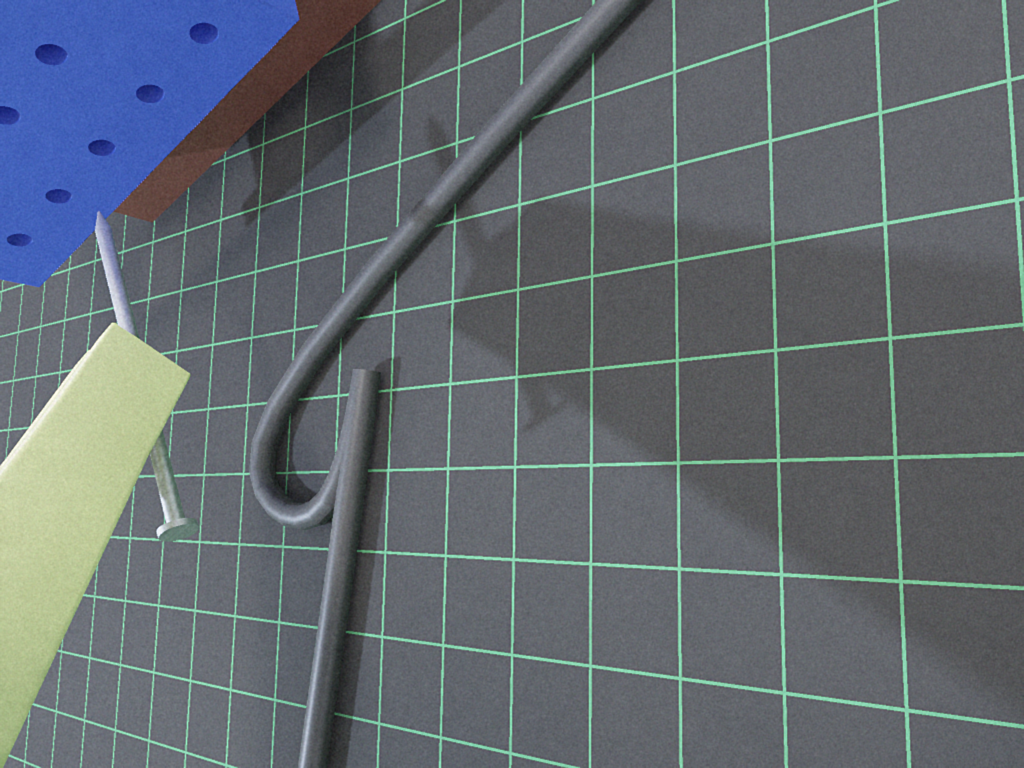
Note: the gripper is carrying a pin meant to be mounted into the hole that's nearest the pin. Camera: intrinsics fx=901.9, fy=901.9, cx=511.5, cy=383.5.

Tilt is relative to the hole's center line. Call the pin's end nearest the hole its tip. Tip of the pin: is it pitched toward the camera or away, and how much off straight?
Away, 5.4°

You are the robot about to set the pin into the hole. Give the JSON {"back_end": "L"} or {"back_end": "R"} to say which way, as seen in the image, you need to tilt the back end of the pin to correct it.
{"back_end": "L"}

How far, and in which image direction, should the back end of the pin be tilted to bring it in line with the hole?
5.4° to the left

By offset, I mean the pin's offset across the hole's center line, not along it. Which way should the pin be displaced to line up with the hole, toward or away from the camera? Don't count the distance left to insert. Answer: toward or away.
toward

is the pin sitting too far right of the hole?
no

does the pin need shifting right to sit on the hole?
yes
